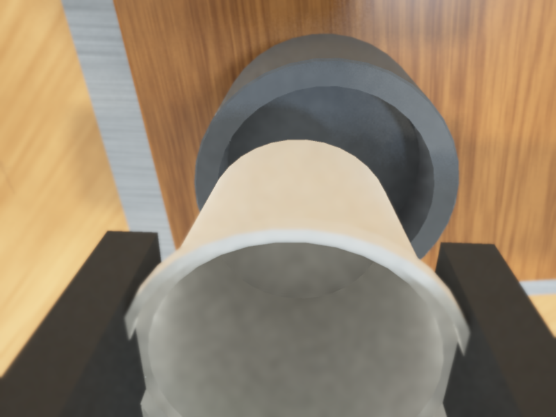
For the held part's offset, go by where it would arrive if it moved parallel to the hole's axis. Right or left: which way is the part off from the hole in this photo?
It's off to the left.
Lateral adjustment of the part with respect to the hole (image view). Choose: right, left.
Right
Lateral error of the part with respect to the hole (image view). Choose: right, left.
Left
